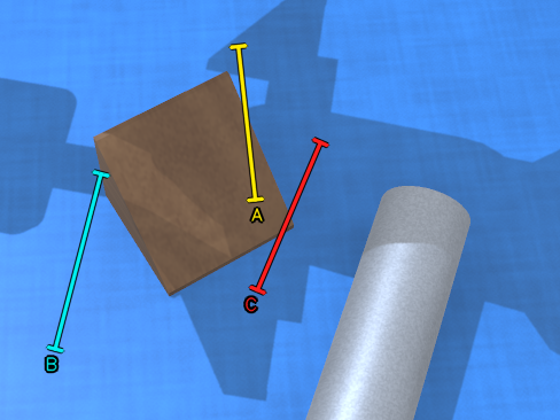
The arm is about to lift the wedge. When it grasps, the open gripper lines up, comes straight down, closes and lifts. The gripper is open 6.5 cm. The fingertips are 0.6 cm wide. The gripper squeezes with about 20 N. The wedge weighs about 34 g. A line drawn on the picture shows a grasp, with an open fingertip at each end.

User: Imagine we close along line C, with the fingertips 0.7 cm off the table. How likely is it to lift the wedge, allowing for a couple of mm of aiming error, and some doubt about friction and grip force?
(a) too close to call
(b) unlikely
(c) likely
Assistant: b
